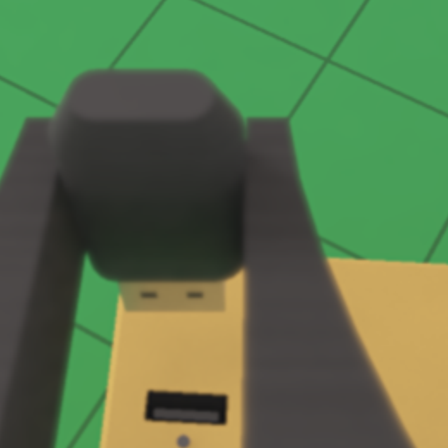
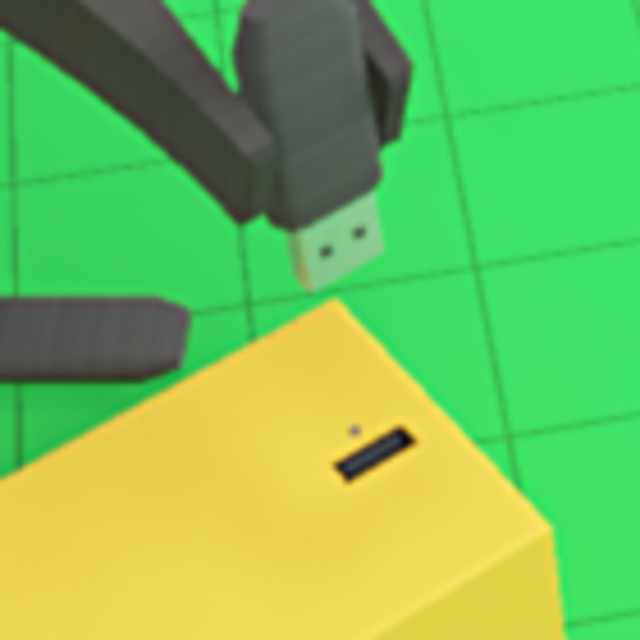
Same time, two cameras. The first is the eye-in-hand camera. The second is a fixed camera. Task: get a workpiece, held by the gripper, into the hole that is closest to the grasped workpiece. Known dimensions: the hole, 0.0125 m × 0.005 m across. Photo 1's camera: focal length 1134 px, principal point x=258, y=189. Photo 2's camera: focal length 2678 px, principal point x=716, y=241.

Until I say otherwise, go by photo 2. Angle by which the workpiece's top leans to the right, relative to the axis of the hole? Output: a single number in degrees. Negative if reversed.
0

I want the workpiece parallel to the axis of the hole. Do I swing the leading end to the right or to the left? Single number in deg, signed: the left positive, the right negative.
0

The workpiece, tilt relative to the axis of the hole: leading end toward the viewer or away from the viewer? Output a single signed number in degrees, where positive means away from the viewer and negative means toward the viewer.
-3

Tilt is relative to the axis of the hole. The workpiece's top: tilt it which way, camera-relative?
Toward the camera.

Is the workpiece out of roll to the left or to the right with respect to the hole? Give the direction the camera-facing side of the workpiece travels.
Right

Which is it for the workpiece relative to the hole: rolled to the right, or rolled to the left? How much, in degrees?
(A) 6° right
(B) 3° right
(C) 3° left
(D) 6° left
B

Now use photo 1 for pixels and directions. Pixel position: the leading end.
x=175, y=295

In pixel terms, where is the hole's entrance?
x=186, y=407

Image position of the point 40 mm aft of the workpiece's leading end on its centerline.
x=146, y=127

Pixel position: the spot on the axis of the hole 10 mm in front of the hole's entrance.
x=184, y=383

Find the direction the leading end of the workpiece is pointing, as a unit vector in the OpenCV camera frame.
[0.00, 0.45, 0.89]

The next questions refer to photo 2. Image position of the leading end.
x=339, y=265

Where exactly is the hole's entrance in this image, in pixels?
x=374, y=453

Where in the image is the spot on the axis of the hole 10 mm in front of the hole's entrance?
x=366, y=408

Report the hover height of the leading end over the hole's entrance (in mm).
39.7 mm

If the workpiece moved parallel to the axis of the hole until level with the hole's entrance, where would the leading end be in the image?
x=374, y=454

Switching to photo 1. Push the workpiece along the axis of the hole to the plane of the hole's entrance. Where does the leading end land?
x=186, y=406
